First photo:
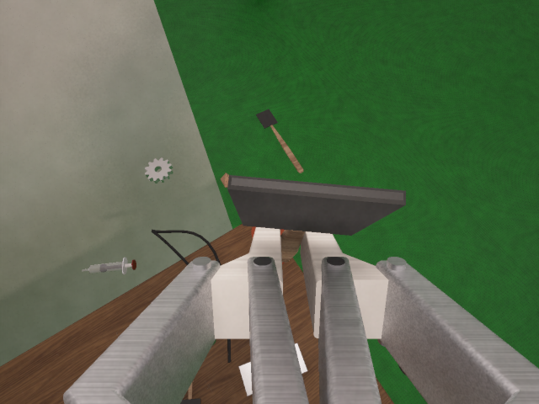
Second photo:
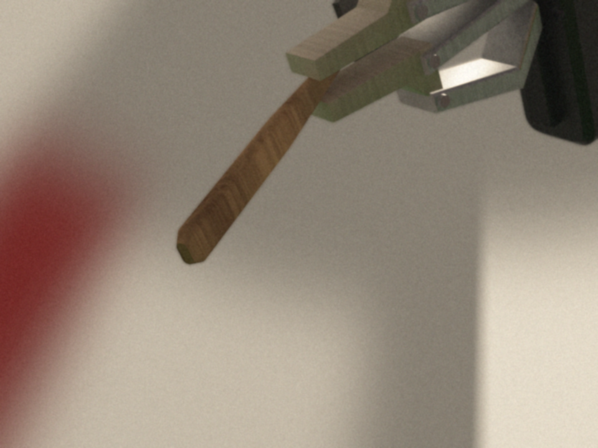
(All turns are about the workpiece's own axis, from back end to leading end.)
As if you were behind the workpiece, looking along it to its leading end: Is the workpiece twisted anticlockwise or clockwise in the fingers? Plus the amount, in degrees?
5 degrees clockwise
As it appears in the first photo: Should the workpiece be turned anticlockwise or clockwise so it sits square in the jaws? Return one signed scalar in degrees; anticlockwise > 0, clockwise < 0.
5
